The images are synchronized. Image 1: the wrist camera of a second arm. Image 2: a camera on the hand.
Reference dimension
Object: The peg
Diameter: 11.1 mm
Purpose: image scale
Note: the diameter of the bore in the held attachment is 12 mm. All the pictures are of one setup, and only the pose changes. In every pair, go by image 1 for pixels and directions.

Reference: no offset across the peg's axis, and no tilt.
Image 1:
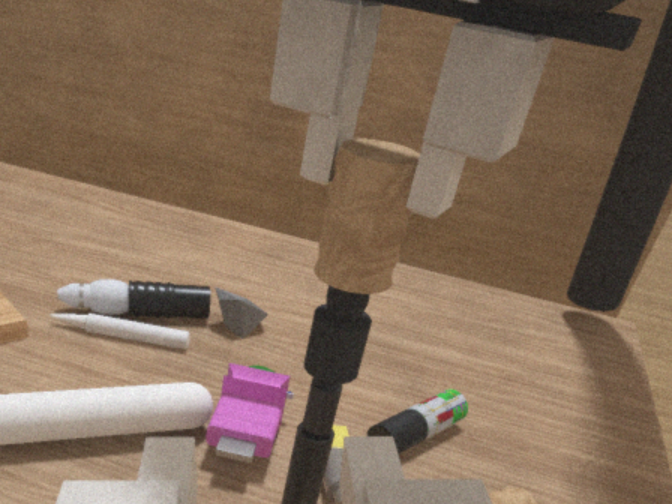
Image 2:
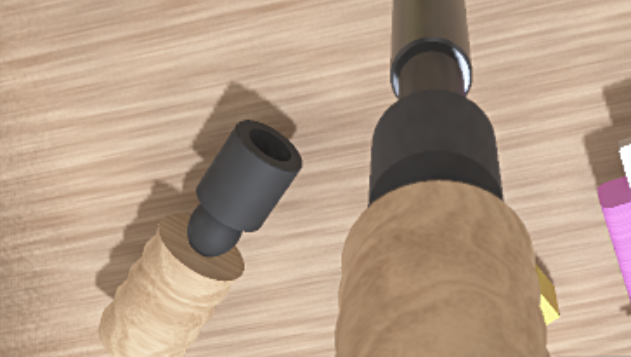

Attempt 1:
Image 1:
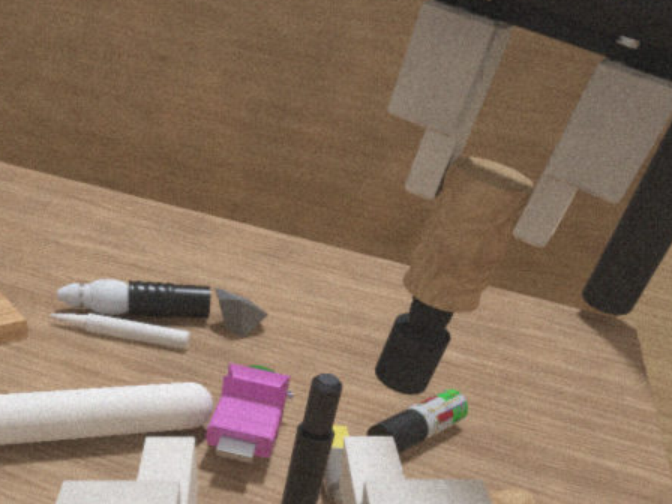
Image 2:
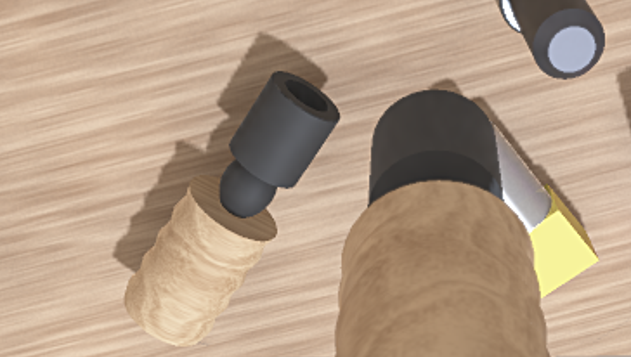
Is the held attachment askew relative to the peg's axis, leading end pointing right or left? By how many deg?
Left, 6 degrees
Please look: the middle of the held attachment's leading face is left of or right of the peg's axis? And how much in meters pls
Right, 0.0240 m
